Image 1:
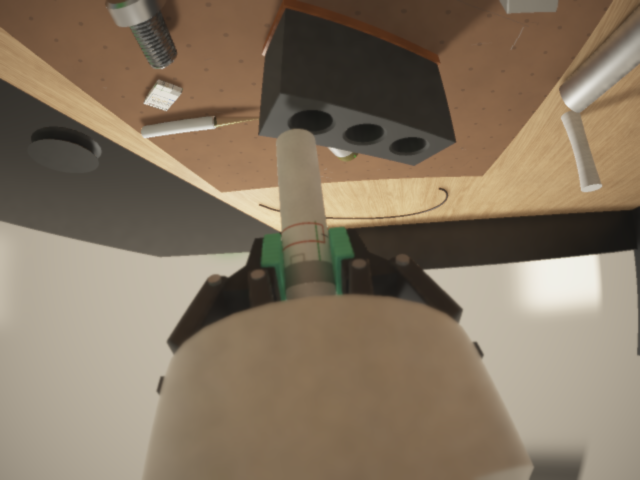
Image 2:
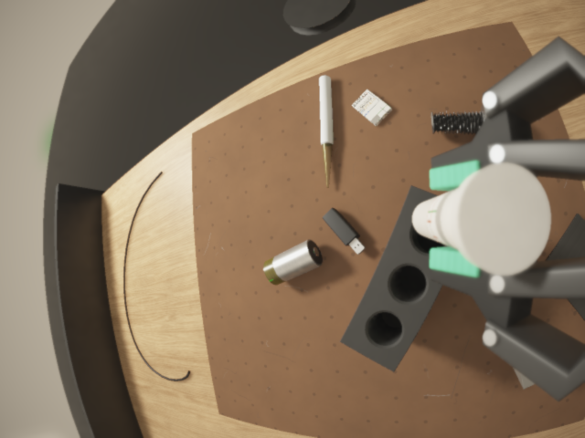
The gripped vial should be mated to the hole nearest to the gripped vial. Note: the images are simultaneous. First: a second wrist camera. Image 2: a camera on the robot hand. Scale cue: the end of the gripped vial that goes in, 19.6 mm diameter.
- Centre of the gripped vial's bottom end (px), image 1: (295, 140)
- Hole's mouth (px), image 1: (311, 123)
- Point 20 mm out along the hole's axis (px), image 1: (312, 157)
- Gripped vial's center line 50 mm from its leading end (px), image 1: (304, 231)
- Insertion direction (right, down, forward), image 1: [-0.02, -0.98, 0.19]
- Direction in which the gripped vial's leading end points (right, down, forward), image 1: [-0.11, -0.92, 0.39]
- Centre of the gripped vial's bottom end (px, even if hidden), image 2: (429, 219)
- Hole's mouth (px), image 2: (430, 234)
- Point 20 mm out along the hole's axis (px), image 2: (428, 233)
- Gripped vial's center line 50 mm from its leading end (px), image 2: (451, 219)
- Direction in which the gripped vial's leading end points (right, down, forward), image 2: [0.30, 0.00, 0.95]
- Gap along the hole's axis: 10.3 mm
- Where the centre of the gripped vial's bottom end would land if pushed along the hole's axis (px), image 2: (430, 220)
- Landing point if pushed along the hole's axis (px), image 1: (295, 123)
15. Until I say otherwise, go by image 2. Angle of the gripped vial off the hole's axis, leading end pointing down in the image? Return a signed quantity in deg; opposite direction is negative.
-6
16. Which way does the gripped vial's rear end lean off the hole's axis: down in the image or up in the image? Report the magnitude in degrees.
Down, 6°
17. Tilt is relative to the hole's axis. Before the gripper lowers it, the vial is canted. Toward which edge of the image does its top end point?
Right
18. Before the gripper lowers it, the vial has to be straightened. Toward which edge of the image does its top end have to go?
Left
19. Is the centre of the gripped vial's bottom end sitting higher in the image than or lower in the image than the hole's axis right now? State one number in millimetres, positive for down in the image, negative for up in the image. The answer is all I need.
-8.1
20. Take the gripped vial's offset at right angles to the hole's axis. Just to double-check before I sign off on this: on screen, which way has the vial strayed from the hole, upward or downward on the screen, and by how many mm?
Upward, 8.1 mm
